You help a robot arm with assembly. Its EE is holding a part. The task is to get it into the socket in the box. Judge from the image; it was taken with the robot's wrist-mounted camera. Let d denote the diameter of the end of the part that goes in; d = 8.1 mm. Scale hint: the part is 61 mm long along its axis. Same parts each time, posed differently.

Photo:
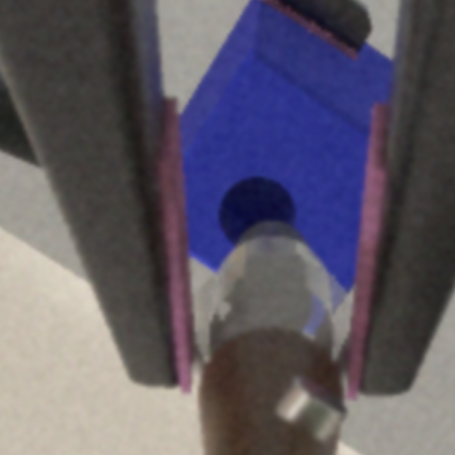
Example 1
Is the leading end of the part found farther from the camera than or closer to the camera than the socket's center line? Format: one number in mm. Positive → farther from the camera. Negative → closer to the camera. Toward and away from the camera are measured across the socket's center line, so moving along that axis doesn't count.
-2.0
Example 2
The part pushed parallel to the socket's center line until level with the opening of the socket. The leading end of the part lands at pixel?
(277, 200)

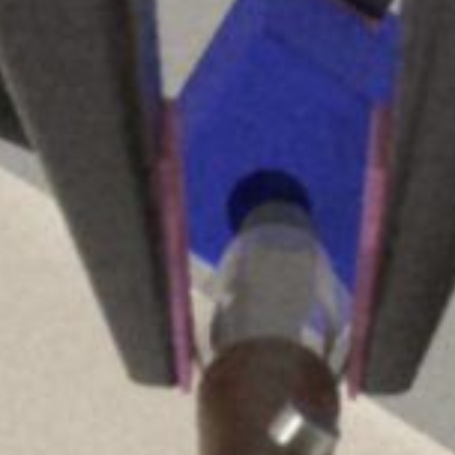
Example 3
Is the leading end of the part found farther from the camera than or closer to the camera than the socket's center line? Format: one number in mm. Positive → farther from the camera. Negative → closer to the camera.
1.4
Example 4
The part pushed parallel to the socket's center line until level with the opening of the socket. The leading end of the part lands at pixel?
(278, 225)

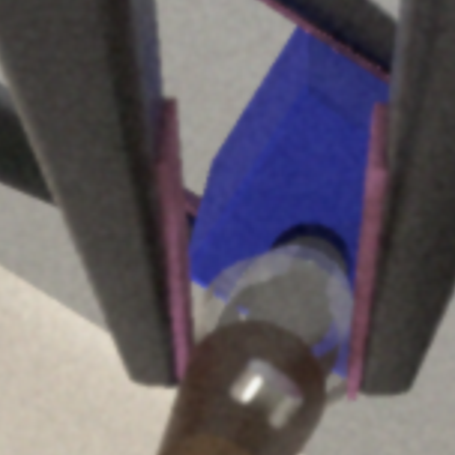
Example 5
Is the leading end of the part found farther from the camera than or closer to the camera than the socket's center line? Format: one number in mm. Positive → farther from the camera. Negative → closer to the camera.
-0.1
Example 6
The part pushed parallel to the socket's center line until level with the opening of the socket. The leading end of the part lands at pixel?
(310, 263)
